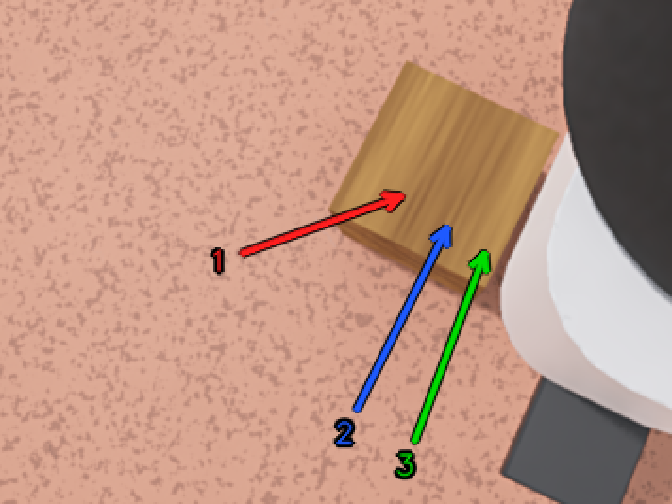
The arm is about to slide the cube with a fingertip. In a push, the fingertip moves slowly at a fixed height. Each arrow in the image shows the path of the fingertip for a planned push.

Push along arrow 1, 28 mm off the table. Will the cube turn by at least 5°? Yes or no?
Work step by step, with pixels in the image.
The push goes from (242, 253) to (400, 196).
In the image, it goes mostly right.
The center of mass is at (442, 187). Projected to the push's height, it's at (443, 181).
The push's line passes through the center of mass.
Pushing right, through the center of mass, slides it with almost no turn.
Answer: No
